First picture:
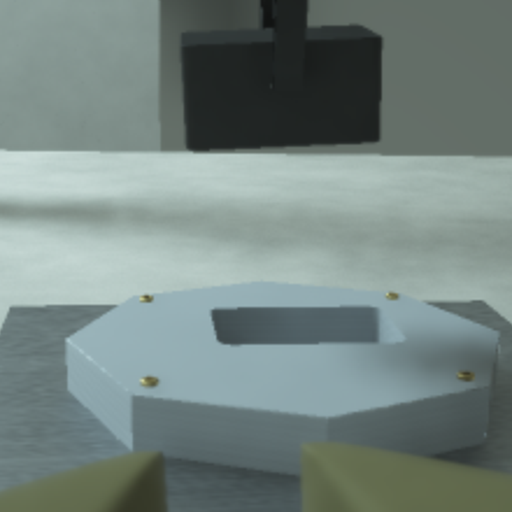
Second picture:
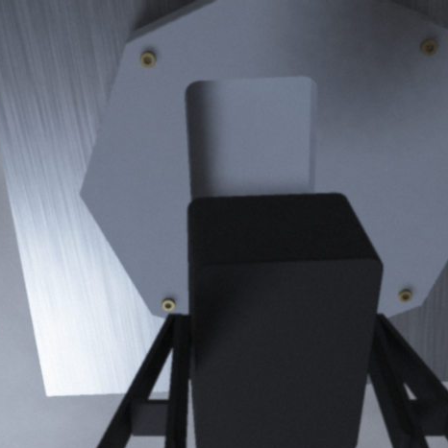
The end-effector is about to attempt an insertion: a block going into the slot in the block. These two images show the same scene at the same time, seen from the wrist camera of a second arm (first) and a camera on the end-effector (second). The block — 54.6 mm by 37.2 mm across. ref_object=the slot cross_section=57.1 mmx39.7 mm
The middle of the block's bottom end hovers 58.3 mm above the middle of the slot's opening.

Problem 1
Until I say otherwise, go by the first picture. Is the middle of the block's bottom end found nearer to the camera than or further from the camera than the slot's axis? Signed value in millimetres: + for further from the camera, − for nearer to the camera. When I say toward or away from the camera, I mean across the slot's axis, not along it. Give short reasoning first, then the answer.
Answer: The first picture: leading end at [278, 134], slot at [304, 324]
The second picture: leading end at [263, 292], slot at [252, 168]
Let g be the gap along the axis, d the offset away from the first picture's camera, and s the offset to the right in the first picture
s ≈ -9.8 mm
In the first picture it looks 55.4 mm out along the axis: 0.96 g + 0.29 d = 55.4
In the second picture it looks -1.6 mm across the axis (right is positive): -0.96 d + 0.27 s = -1.6
Solving: g = 58.0 mm, d = -1.1 mm
Answer: -1.1
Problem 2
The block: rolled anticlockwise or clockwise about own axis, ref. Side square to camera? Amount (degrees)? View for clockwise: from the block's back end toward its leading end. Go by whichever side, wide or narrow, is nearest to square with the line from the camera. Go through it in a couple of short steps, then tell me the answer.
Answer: Across its leading end, its midline runs from [186, 138] to [369, 130]
Square to the camera, that would run from [187, 137] to [370, 132]
So it's rolled about 5° anticlockwise
Answer: Anticlockwise, 5°
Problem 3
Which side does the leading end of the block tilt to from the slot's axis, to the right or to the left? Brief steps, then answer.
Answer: Leading end at [278, 134]
10 mm back along its center line: [277, 99]
If it were straight, that would be at [279, 99]
The difference has a component of 1.6 px to the left
At about 3.44 px/mm, that's 1.6 / 3.44 = 0.5 mm
Its back end leans asin(0.5 / 10) = 3° that way, so its leading end points to the right
Answer: Right
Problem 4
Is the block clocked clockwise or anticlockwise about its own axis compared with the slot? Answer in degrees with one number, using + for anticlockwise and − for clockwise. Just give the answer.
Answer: -3
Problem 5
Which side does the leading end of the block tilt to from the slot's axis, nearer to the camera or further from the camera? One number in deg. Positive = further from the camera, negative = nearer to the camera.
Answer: 5
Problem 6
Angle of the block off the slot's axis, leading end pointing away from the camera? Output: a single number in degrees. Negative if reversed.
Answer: 5
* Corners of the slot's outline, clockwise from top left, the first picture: [208, 308], [378, 306], [409, 342], [218, 345]
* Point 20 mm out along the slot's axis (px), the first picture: [306, 262]
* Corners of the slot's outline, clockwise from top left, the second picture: [183, 81], [317, 75], [313, 245], [194, 250]
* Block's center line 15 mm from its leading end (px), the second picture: [273, 330]
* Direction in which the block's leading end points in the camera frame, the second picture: [-0.08, -0.50, 0.86]
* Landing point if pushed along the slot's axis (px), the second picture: [251, 196]
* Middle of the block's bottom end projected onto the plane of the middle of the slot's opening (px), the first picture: [272, 324]
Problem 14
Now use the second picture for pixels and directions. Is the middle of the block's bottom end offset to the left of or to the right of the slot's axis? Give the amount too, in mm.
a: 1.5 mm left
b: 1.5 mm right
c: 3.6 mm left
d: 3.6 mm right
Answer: a
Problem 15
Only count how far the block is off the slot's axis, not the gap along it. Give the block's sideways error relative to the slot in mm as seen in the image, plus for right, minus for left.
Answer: -1.5 mm
